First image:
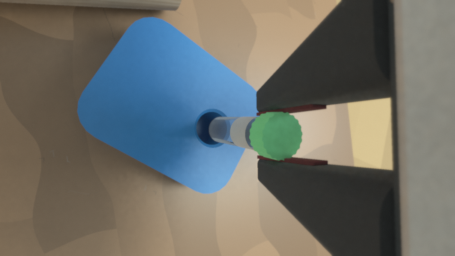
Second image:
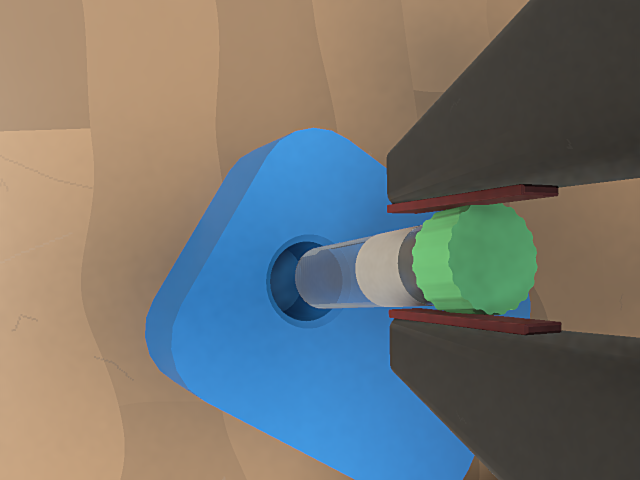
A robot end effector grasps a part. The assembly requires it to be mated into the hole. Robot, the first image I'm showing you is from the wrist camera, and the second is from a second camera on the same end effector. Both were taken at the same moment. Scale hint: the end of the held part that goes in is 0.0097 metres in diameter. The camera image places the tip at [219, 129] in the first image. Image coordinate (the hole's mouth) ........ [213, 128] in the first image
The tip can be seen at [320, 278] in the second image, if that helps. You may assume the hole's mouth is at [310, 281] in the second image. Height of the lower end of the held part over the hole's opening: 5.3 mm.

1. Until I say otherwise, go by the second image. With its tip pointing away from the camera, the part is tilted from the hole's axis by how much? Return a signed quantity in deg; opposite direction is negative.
-1
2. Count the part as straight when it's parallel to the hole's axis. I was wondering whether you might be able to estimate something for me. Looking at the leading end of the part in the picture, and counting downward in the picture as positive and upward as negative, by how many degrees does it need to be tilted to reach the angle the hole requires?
-4°
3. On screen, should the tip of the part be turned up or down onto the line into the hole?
up
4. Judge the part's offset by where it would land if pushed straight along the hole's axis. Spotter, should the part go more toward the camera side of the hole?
No
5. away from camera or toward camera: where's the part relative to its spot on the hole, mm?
toward camera, 0.7 mm
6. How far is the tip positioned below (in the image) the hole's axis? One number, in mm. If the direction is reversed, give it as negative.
-0.6
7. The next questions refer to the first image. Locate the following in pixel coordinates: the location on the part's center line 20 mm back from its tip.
[244, 132]
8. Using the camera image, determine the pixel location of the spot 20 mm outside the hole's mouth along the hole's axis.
[236, 126]
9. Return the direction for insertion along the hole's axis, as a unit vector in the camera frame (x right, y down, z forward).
[-0.43, 0.03, 0.90]
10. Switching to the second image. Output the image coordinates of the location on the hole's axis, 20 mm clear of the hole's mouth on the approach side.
[370, 284]
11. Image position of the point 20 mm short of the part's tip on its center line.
[388, 269]
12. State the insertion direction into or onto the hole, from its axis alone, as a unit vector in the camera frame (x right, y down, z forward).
[-0.43, 0.03, 0.90]
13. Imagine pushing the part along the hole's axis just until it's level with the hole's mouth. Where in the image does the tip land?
[306, 277]
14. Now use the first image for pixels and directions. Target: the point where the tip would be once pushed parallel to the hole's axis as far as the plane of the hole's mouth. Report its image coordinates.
[214, 129]
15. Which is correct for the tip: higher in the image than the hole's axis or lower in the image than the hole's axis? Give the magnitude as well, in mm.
0.7 mm lower
